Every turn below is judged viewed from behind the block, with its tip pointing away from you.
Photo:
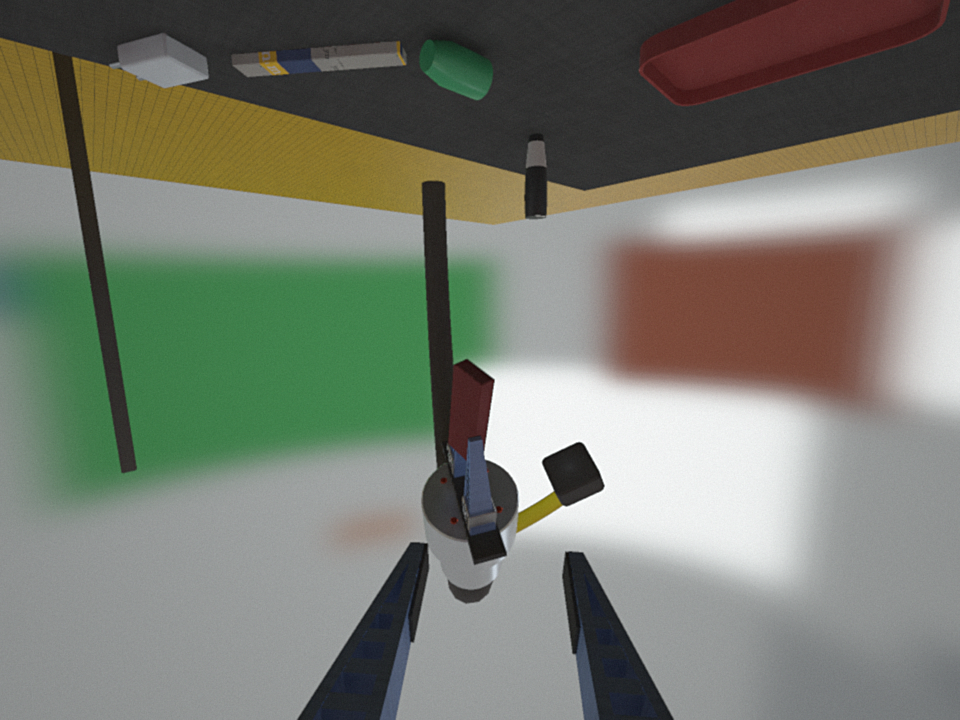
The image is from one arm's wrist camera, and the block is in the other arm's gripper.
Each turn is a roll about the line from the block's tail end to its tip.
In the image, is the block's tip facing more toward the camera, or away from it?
toward

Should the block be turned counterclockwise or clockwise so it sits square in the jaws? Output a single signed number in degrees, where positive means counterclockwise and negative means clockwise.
26
